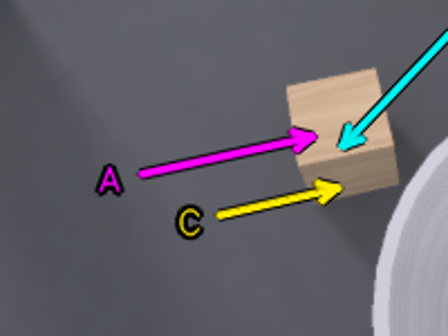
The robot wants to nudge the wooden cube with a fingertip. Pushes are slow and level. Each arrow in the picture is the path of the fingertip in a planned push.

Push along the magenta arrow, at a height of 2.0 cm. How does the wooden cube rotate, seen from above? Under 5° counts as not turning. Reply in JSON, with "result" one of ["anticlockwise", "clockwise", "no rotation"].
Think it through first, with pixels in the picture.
The push goes from (141, 174) to (312, 136).
In the picture, it goes mostly right.
The center of mass is at (344, 136). Projected to the push's height, it's at (342, 129).
The push's line passes through the center of mass.
Pushing right, through the center of mass, slides it with almost no turn.
Answer: {"result": "no rotation"}
